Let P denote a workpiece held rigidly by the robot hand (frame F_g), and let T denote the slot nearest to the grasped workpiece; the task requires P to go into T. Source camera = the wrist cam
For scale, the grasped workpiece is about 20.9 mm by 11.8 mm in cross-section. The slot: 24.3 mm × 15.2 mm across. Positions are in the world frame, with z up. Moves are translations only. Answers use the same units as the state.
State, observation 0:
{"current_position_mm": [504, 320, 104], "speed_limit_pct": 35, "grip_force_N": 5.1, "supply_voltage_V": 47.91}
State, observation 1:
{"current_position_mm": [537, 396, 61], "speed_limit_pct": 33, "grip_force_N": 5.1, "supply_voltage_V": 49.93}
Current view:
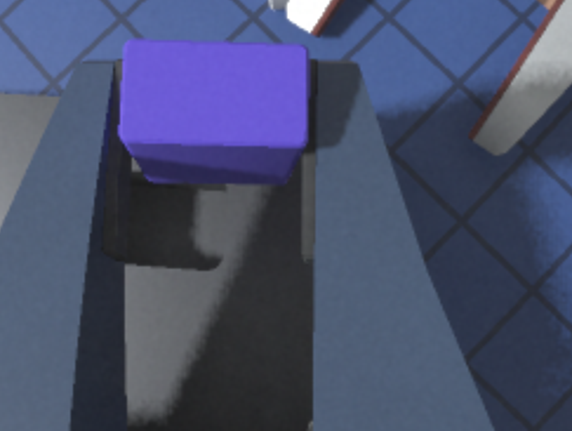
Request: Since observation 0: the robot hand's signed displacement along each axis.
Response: [33, 76, -43]

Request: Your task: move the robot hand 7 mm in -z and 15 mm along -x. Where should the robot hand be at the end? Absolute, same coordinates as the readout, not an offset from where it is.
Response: [522, 396, 54]
